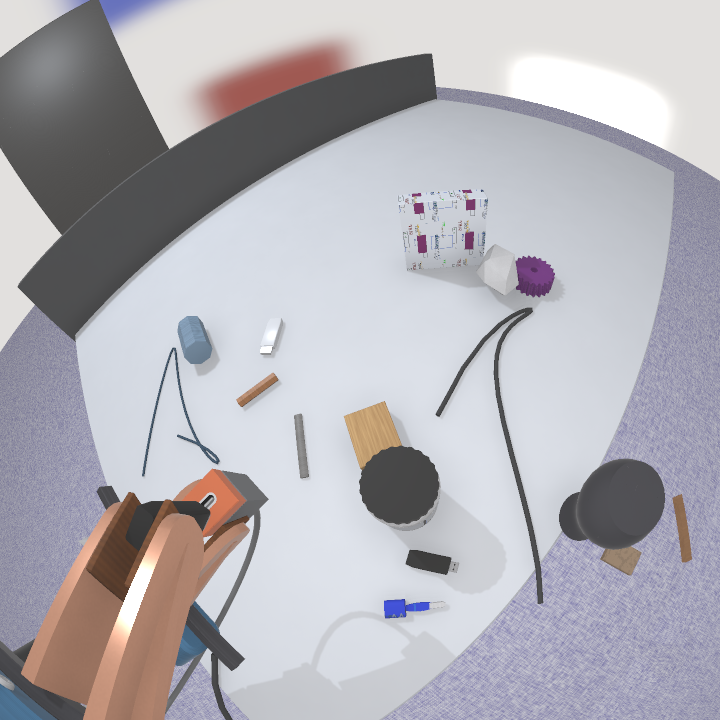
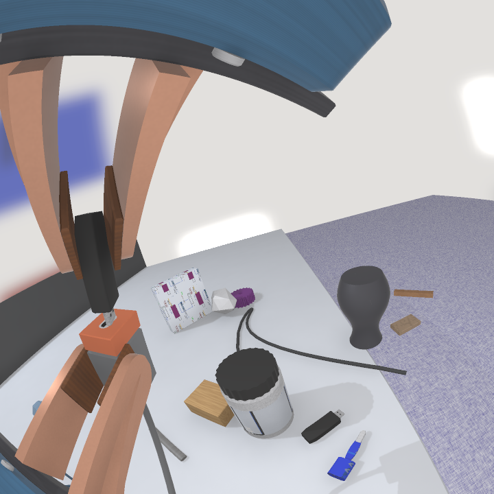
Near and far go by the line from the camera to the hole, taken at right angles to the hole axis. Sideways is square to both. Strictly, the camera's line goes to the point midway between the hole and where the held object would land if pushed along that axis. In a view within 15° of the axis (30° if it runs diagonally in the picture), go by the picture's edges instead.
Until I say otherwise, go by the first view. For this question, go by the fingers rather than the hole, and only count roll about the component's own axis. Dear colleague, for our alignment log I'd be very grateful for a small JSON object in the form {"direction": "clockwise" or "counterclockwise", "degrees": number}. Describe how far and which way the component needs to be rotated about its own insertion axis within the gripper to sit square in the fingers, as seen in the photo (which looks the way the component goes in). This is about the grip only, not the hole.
{"direction": "counterclockwise", "degrees": 25}
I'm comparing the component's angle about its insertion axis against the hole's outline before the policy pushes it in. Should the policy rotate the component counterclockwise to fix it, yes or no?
No.
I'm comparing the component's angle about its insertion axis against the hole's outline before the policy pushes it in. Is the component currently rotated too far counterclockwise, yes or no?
Yes.
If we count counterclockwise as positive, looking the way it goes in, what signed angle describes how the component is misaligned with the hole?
19°
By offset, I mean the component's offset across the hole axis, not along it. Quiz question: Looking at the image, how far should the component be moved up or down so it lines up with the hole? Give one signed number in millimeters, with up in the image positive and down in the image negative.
+7 mm
